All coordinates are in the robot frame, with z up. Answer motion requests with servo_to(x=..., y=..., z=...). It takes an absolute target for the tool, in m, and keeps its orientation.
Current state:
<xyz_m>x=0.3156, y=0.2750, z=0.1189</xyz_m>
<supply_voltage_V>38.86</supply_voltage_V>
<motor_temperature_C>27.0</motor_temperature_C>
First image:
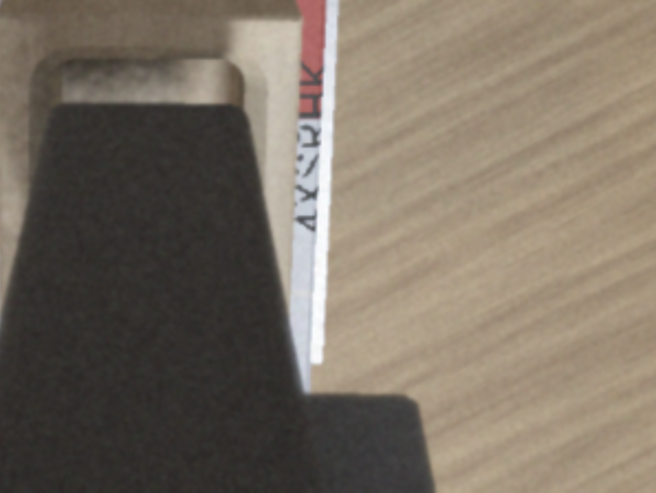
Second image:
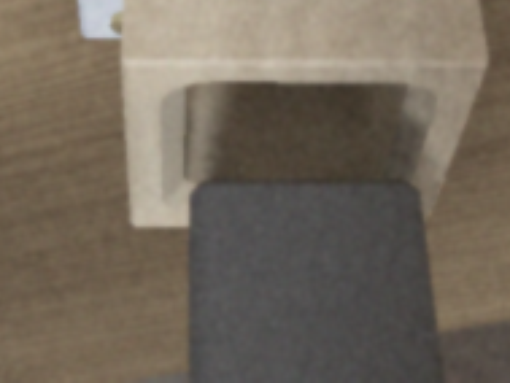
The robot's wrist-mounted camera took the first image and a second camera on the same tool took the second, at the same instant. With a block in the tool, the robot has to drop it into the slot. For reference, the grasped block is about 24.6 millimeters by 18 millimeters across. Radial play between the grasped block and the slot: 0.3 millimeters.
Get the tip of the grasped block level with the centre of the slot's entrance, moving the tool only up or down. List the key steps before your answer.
Now at x=0.3156, y=0.2750, z=0.1189
Move by x=0.0000, y=0.0000, z=-0.0063
x: 0.3156 + 0.0000 = 0.3156
y: 0.2750 + 0.0000 = 0.2750
z: 0.1189 - 0.0063 = 0.1126
Answer: servo_to(x=0.3156, y=0.2750, z=0.1126)
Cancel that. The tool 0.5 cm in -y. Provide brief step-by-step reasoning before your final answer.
Now at x=0.3156, y=0.2750, z=0.1189
Move by x=0.0000, y=-0.0050, z=0.0000
x: 0.3156 + 0.0000 = 0.3156
y: 0.2750 - 0.0050 = 0.2700
z: 0.1189 + 0.0000 = 0.1189
Answer: servo_to(x=0.3156, y=0.2700, z=0.1189)
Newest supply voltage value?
38.86 V
